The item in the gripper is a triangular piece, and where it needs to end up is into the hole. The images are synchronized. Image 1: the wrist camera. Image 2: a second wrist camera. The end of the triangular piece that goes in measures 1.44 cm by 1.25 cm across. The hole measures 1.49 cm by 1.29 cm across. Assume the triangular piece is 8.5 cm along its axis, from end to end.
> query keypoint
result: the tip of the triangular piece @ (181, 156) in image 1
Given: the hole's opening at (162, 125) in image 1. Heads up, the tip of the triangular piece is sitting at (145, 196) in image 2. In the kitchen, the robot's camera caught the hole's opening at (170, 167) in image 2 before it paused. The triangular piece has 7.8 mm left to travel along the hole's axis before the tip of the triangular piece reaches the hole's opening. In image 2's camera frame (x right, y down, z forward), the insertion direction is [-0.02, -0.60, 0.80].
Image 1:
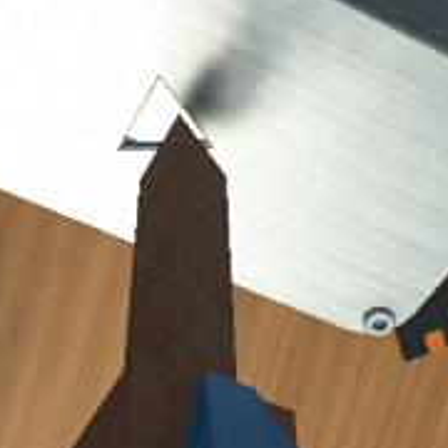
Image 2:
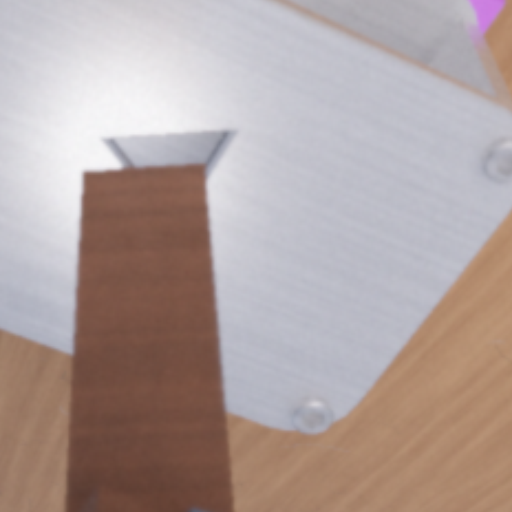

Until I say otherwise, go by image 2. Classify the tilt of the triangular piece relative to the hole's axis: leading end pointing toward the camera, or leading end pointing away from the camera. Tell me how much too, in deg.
1° toward
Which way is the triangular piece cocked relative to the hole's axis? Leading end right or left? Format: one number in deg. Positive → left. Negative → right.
-1
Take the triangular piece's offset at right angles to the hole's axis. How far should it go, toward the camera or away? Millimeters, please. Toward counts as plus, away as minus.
-1.2 mm
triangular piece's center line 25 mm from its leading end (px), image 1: (179, 251)
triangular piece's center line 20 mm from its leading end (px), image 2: (147, 301)
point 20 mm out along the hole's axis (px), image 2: (177, 264)
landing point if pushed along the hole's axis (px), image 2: (144, 160)
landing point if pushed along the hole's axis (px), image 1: (182, 131)
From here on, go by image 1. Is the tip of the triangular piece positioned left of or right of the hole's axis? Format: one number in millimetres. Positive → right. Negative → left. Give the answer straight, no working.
3.3
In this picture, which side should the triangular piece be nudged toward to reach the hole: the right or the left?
It should be nudged toward the left.
